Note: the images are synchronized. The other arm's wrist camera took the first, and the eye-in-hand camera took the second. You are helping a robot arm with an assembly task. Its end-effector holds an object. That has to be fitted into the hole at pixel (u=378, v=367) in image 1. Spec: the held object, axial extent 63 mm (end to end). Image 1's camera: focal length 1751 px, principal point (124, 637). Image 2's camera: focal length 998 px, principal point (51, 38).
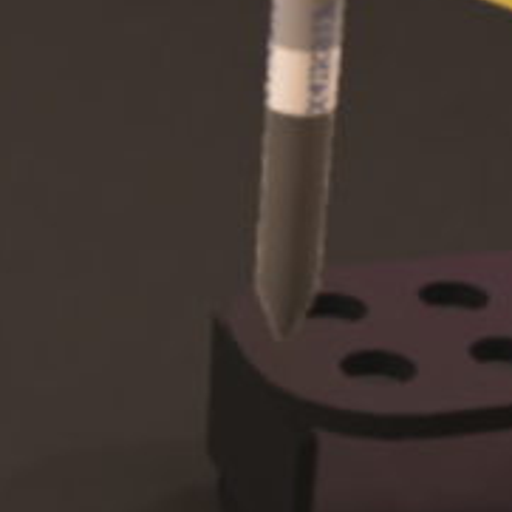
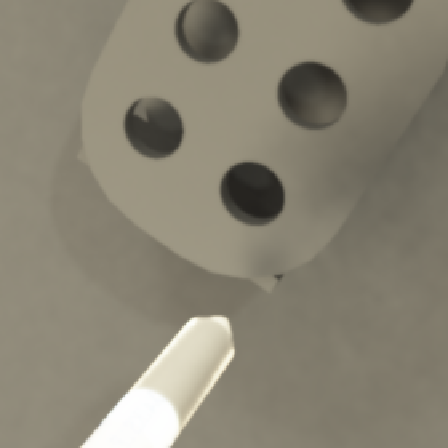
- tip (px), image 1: (283, 339)
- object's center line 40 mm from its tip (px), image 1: (306, 28)
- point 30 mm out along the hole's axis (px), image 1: (401, 157)
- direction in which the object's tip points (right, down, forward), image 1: [-0.01, 0.81, 0.58]
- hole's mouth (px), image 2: (252, 193)
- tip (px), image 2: (223, 323)
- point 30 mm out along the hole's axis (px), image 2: (188, 258)
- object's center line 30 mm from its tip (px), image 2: (151, 416)
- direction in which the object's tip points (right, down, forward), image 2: [0.46, -0.16, 0.87]
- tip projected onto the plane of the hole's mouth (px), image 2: (241, 299)
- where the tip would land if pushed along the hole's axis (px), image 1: (278, 404)

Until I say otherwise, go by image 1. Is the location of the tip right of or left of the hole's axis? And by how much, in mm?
left, 13 mm

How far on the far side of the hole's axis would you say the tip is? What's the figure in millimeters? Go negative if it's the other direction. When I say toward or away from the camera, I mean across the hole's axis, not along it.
-13

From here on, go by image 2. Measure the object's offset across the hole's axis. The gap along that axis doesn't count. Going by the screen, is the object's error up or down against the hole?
The error is down on the screen.
